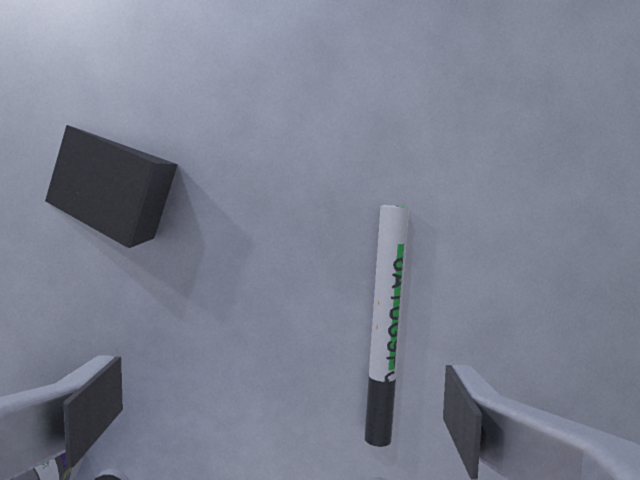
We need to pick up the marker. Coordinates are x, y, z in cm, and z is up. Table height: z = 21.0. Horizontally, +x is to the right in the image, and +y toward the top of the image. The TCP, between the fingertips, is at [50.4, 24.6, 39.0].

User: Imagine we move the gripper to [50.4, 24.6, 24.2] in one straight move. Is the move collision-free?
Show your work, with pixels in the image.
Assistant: Path of the gripper's tip: [282, 387] to [307, 270]
Height above the table: 18.0 cm to 3.2 cm
Nothing is in the way.
Answer: Yes.

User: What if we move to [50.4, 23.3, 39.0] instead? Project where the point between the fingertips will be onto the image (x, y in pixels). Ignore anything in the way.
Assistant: [283, 438]

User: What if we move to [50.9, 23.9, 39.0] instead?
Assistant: [299, 413]

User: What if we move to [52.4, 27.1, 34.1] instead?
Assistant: [354, 252]

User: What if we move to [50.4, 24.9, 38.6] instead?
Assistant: [283, 369]
